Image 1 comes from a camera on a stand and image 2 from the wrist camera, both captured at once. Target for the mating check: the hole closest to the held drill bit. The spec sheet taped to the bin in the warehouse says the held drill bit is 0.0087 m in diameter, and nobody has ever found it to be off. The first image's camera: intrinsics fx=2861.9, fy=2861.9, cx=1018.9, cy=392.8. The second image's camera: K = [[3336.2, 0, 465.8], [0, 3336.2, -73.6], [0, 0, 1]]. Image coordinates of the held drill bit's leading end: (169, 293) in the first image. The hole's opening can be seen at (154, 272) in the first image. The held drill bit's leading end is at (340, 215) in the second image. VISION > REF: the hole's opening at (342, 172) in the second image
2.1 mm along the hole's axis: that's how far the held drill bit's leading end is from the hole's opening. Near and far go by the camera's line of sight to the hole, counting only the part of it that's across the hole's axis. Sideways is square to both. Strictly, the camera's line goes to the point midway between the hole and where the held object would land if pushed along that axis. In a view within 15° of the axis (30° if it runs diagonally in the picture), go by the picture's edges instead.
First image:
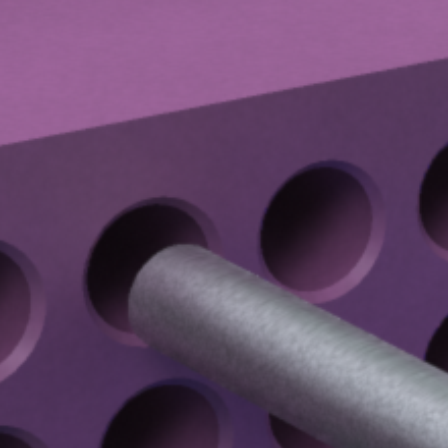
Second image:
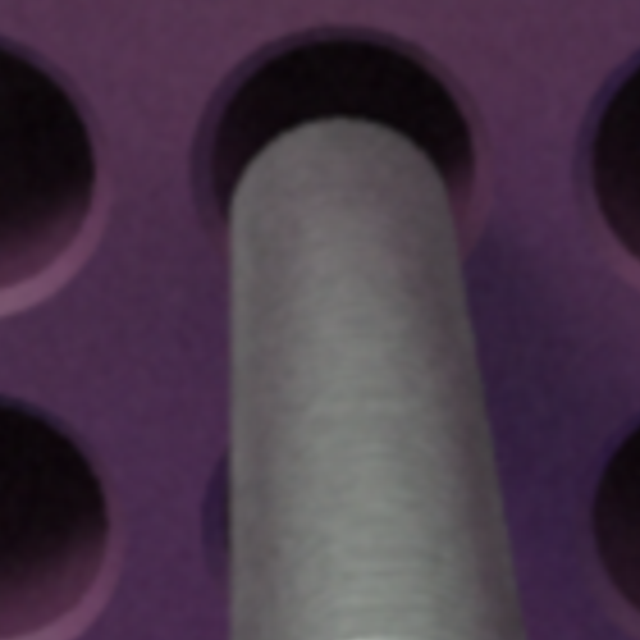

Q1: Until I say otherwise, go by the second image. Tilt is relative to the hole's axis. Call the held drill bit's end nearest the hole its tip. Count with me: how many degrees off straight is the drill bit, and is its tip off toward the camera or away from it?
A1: 2.3 degrees, toward the camera.

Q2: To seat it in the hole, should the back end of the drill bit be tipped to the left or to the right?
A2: left

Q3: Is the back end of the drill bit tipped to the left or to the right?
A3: right

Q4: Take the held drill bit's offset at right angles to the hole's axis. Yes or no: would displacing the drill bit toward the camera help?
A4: Yes
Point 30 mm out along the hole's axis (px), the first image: (372, 390)
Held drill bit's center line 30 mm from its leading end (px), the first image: (416, 425)
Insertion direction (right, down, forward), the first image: [-0.71, -0.31, 0.63]
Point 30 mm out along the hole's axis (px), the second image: (296, 461)
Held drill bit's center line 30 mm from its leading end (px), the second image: (371, 567)
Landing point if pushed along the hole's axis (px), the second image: (342, 199)
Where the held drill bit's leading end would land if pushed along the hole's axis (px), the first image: (155, 285)

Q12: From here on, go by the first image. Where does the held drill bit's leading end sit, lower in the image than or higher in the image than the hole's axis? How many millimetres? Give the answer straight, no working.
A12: Lower, 1 mm
